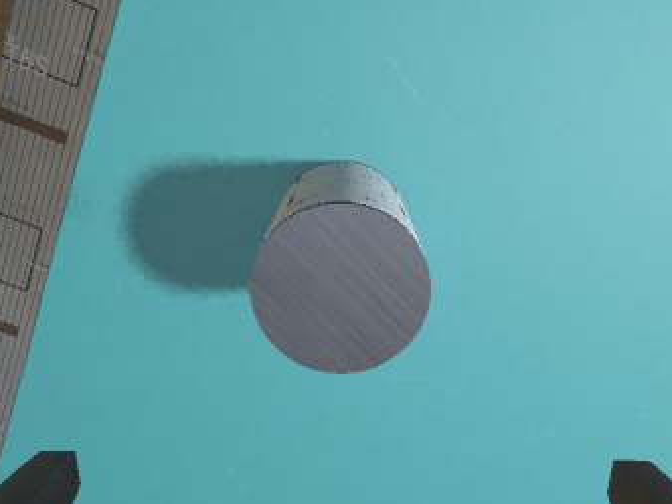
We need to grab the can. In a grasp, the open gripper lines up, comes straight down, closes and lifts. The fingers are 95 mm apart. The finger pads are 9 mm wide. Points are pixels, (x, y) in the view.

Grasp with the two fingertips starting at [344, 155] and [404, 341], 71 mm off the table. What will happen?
It's held firmly, and lifts cleanly.
